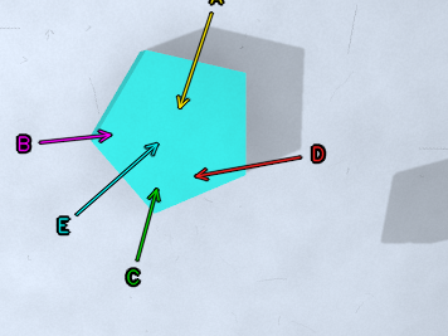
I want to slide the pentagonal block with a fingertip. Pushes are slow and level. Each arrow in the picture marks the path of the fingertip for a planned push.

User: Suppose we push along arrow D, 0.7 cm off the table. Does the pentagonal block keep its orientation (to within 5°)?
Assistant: No.
